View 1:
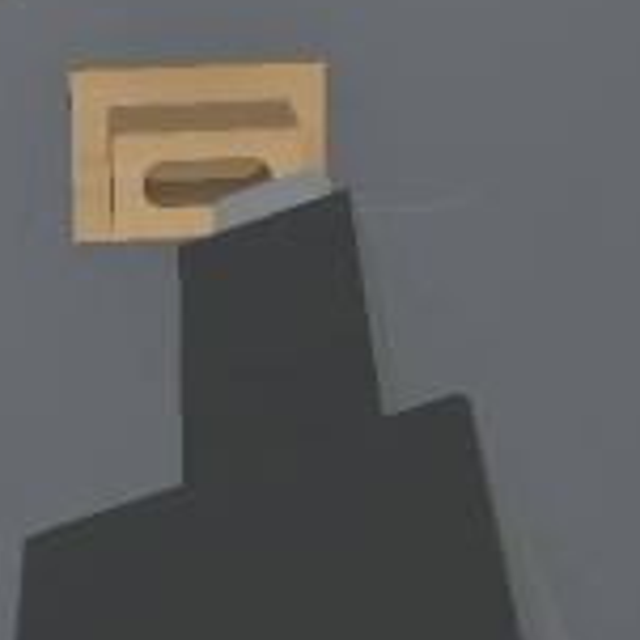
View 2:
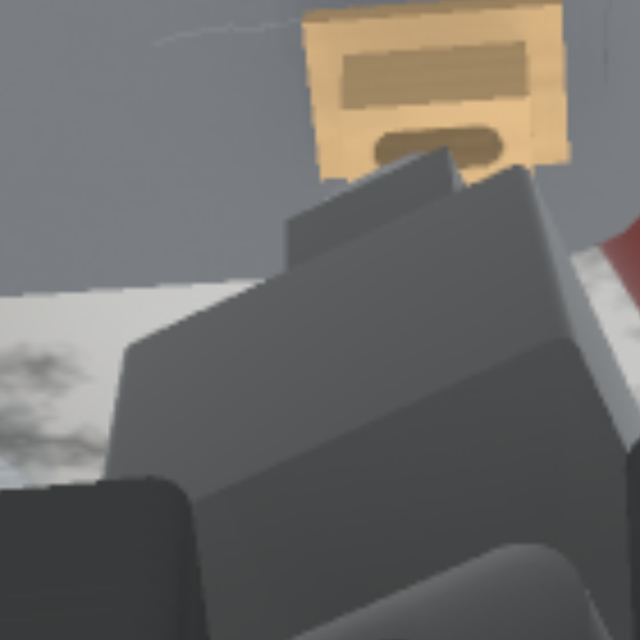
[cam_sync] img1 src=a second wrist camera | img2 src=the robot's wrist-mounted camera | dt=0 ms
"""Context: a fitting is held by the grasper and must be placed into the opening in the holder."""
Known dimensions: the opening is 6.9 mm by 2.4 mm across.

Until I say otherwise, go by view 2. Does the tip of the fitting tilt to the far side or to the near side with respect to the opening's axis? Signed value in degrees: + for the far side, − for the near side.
+13
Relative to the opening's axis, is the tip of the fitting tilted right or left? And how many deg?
Left, 2°
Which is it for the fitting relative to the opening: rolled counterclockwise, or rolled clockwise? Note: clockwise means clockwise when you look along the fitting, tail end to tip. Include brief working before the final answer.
Across its tip, its midline runs from (326, 211) to (434, 161)
Matched to the opening, that would run from (320, 192) to (439, 181)
So it's rolled about 20° counterclockwise
Answer: Counterclockwise
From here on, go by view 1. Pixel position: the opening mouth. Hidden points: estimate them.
(208, 183)
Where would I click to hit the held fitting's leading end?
(272, 197)
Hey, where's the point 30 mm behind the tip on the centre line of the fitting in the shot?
(306, 576)
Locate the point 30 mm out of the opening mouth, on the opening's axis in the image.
(268, 388)
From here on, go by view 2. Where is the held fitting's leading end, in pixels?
(380, 186)
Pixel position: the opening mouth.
(438, 150)
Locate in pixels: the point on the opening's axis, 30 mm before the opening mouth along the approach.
(438, 487)
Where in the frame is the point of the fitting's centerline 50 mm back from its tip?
(417, 598)
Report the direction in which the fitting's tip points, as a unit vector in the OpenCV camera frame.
[-0.03, -0.46, 0.89]
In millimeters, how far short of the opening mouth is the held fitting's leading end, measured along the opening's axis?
3.2 mm
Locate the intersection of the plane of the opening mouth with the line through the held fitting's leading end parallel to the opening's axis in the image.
(381, 155)
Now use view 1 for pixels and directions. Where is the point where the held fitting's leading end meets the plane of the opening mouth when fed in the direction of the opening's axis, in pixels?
(265, 179)
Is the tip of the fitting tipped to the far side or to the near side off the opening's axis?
Near side
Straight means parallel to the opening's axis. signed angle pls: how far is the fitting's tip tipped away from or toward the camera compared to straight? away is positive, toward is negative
-12°
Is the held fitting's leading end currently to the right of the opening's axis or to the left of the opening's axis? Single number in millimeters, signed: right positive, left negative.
+2.9
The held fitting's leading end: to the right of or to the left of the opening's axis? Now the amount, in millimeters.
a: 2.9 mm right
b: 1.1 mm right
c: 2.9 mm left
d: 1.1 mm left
a
